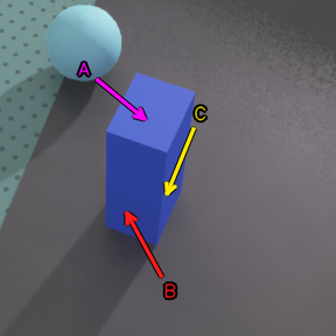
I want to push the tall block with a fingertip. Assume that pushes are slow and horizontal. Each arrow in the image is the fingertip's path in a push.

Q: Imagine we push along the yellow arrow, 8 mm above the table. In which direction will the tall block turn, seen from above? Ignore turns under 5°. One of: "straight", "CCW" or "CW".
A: CW
